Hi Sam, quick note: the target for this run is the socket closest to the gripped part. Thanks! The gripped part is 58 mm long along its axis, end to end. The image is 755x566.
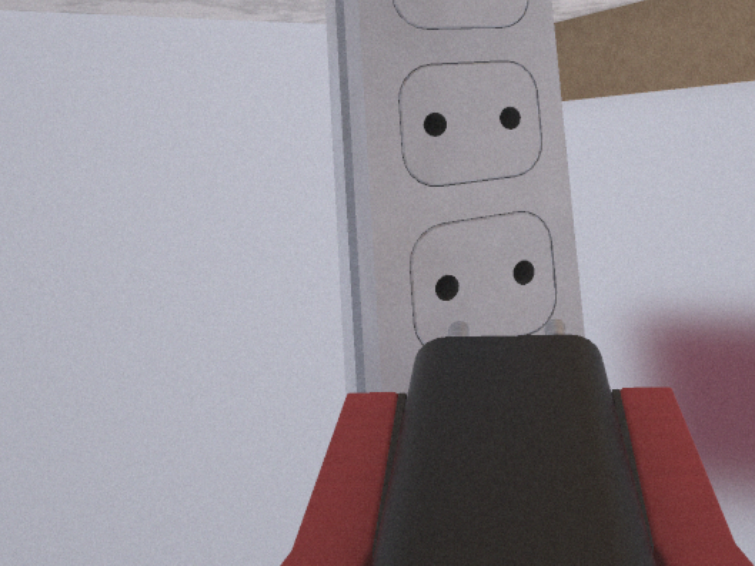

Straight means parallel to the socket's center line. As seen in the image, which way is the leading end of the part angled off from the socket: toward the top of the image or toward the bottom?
top
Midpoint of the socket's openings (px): [486, 279]
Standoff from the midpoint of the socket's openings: 18 mm
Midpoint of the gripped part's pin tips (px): [507, 328]

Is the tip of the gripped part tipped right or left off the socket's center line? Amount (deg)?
21 degrees right

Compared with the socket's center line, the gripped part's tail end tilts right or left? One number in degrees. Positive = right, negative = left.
-21
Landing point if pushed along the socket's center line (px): [475, 303]
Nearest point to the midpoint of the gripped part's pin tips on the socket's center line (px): [519, 300]

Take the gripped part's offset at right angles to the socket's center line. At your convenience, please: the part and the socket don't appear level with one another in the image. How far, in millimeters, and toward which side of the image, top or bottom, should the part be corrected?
Toward the top, 5 mm

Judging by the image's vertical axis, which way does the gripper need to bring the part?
Up
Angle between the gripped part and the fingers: 13 degrees

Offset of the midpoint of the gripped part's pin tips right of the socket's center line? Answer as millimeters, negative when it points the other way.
-3

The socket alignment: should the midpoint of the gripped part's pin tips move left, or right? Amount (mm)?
3 mm right
